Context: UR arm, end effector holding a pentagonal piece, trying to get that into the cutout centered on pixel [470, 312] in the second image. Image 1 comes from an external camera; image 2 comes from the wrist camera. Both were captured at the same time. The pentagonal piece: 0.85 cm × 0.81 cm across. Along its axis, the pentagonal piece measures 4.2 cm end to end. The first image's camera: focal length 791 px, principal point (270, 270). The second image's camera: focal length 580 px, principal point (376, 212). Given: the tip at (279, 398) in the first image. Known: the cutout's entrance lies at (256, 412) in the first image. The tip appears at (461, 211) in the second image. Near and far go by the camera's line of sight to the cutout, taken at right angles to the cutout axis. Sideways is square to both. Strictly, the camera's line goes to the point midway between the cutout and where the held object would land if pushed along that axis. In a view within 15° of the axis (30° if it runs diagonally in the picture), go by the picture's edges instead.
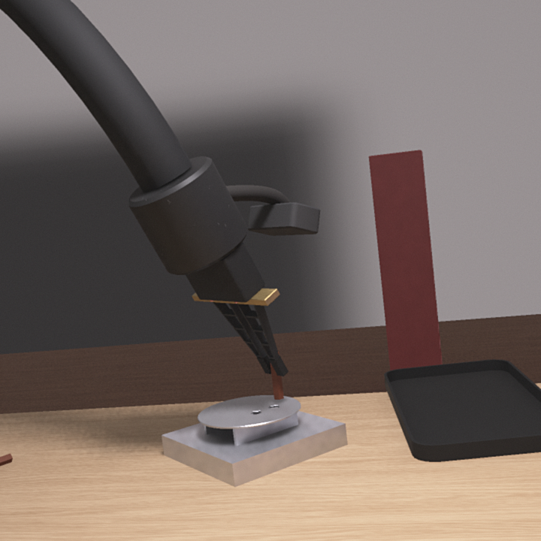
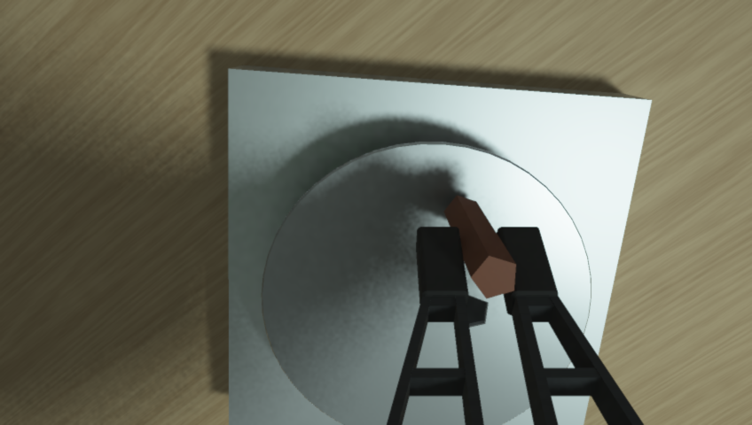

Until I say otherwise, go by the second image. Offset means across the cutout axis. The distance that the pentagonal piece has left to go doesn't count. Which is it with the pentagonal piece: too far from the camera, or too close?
Too close to the camera, 29.3 mm.

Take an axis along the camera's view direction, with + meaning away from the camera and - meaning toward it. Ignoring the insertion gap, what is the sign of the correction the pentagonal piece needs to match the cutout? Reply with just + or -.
+

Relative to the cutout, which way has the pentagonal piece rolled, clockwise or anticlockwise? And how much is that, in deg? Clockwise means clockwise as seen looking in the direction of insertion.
4 degrees anticlockwise
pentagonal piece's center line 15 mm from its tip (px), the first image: (277, 381)
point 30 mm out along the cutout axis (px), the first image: (252, 378)
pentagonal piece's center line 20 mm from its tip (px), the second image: (475, 238)
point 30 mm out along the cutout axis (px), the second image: (491, 373)
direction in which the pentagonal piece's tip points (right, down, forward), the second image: [-0.01, -0.29, 0.96]
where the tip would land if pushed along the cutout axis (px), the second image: (459, 207)
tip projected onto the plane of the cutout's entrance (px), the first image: (279, 402)

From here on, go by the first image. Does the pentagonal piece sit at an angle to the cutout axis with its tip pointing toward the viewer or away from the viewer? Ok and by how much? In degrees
0 degrees
